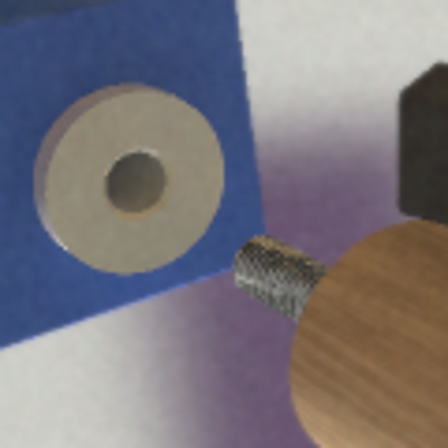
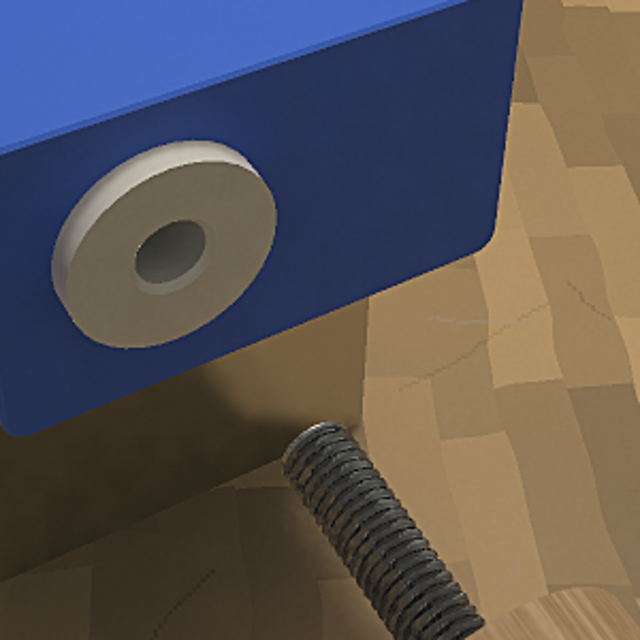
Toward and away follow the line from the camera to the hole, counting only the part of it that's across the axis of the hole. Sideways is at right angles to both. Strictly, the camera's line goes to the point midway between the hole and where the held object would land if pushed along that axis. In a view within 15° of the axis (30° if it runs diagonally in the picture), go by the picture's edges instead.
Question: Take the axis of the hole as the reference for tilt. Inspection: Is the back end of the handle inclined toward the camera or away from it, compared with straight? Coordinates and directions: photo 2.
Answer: The back end is inclined 2° away from the camera.
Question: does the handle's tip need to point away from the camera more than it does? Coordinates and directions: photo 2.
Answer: yes
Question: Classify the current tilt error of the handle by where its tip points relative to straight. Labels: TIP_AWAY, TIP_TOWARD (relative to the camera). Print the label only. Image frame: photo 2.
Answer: TIP_TOWARD
